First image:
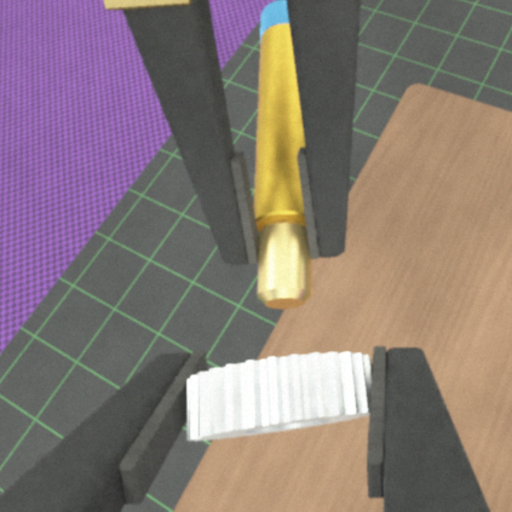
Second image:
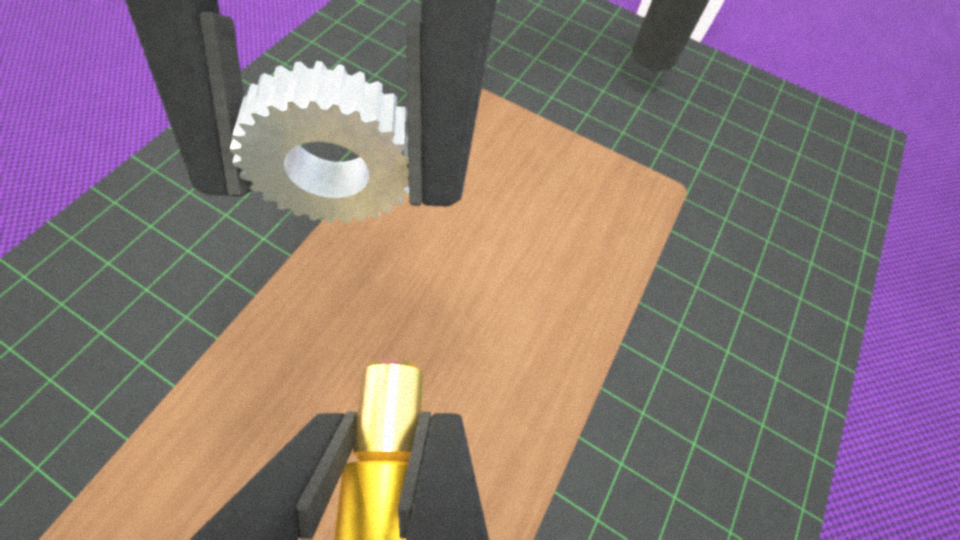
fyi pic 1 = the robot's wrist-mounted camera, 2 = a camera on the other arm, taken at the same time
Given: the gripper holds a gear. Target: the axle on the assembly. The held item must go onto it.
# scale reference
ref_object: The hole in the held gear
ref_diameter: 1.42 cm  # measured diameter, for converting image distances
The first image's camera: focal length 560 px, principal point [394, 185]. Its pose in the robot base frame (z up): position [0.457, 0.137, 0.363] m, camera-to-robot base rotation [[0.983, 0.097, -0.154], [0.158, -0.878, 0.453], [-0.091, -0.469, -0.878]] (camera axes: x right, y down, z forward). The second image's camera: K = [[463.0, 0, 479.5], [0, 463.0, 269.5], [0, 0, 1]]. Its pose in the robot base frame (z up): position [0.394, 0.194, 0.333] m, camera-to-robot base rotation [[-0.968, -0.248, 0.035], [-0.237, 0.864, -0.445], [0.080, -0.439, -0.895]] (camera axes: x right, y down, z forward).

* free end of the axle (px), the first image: [284, 303]
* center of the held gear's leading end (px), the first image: [282, 370]
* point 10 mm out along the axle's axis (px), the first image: [284, 343]
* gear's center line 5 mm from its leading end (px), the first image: [284, 401]
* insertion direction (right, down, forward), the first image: [-0.08, -0.88, 0.47]
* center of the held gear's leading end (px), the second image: [327, 171]
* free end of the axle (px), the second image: [394, 363]
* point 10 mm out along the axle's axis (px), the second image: [397, 322]
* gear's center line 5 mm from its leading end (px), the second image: [330, 150]
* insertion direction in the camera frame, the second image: [0.00, 0.89, -0.45]
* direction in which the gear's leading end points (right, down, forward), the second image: [0.06, 0.86, -0.50]
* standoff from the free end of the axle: 23.6 mm
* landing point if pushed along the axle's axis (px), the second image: [304, 295]
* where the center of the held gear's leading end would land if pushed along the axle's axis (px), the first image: [284, 242]
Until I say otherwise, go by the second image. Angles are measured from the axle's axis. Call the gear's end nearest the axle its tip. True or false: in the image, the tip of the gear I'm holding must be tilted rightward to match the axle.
False
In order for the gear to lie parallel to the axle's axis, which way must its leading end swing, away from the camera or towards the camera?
away
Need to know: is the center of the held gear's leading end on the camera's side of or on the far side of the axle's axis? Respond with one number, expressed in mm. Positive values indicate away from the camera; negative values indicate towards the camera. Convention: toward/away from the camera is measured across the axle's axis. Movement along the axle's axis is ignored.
-35.9
